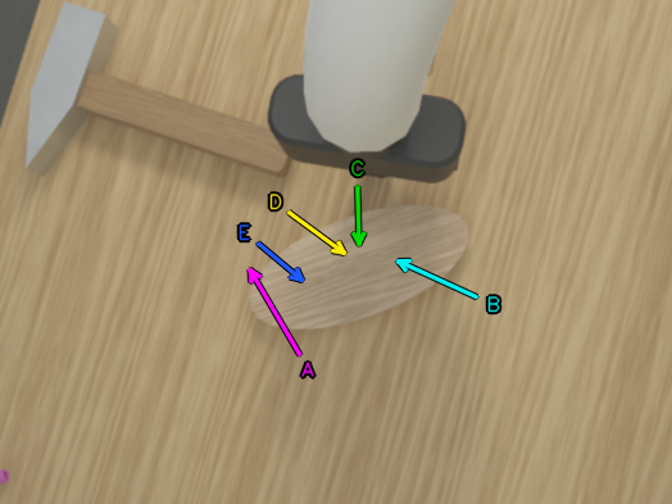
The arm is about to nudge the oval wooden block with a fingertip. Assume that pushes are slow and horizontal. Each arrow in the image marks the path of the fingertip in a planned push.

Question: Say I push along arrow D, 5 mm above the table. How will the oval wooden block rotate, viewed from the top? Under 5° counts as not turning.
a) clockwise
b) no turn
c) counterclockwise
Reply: b
